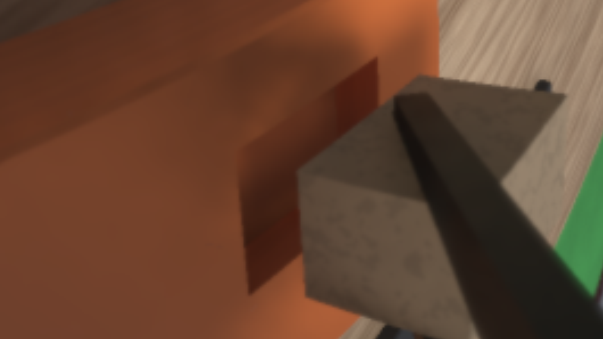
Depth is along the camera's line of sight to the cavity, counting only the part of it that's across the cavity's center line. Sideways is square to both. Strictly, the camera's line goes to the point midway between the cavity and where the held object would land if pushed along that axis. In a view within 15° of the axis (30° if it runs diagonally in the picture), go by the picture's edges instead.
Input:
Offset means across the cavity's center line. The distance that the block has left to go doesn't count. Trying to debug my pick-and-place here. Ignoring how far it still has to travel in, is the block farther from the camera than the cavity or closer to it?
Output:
Closer
